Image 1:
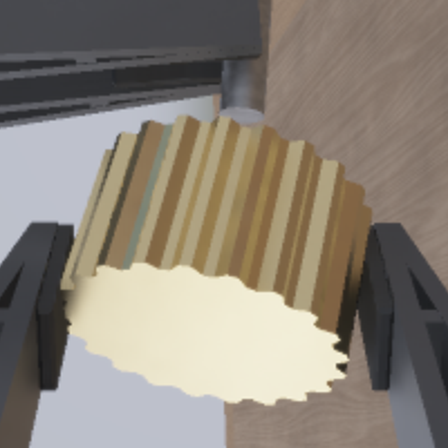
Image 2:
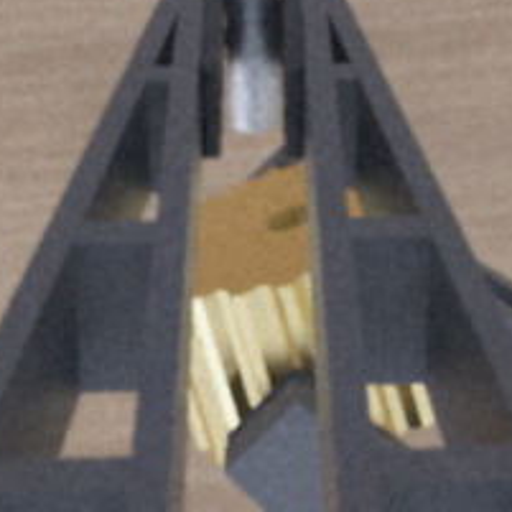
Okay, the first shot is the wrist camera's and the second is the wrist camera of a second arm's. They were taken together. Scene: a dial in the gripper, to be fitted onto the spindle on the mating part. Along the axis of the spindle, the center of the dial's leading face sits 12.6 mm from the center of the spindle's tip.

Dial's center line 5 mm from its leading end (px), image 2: [302, 257]

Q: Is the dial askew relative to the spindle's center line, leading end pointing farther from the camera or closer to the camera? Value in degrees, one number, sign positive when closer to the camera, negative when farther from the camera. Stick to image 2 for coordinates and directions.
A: -9

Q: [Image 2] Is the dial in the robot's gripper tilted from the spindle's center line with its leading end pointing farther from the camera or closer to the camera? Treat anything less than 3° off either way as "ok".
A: Farther
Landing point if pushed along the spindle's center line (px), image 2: [287, 117]
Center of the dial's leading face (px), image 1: [235, 197]
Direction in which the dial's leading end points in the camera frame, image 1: [0.20, -0.76, 0.61]
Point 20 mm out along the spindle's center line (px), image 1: [230, 259]
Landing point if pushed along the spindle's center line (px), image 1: [242, 106]
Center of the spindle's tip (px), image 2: [256, 119]
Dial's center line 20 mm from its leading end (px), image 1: [200, 337]
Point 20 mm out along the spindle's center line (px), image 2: [261, 276]

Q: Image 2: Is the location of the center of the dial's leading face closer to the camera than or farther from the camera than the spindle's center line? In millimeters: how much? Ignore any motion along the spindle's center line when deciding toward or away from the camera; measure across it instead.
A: 0.0 mm
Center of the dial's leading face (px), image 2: [290, 217]
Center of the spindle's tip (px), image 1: [241, 115]
